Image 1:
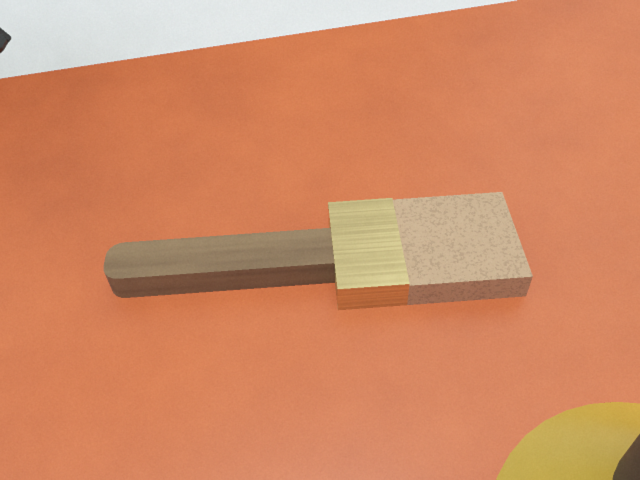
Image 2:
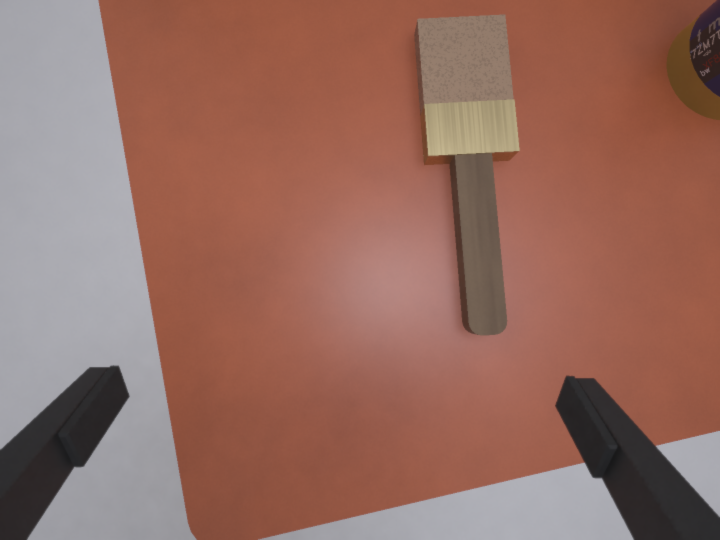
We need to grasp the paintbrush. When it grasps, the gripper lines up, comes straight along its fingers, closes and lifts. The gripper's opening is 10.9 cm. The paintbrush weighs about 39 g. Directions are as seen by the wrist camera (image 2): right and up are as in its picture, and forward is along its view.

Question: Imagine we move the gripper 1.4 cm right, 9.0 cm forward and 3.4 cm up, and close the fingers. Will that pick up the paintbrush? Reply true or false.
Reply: false

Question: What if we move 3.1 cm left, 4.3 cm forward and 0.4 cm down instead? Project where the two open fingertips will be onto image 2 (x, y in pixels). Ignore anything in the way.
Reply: (106, 359) and (413, 366)

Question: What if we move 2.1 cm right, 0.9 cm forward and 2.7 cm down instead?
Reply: (223, 468) and (621, 477)
